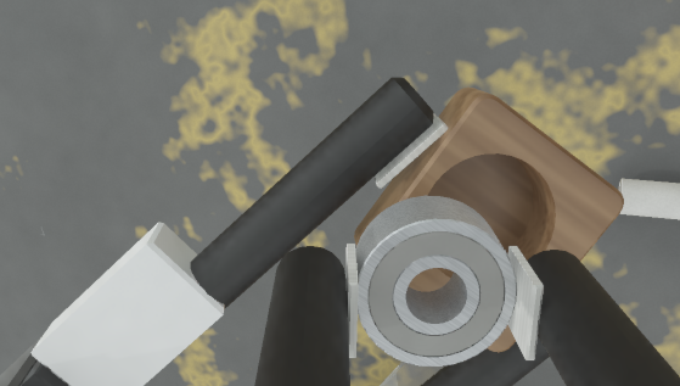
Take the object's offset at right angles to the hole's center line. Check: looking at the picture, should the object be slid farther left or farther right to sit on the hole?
Farther right
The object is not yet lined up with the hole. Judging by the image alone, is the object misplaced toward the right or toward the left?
Toward the left
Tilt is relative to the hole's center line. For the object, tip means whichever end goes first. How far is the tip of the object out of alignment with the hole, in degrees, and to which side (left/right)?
4 degrees, right
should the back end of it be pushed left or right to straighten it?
right
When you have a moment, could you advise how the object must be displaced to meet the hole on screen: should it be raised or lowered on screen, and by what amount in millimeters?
Raised, 6 mm
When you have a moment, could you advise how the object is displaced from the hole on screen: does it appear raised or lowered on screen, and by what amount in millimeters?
Lowered, 6 mm
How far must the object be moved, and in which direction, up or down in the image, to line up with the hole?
6 mm up
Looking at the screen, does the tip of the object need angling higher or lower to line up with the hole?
Lower
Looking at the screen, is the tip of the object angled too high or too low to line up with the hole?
Too high
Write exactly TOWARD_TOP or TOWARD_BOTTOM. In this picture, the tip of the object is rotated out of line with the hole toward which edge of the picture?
TOWARD_TOP
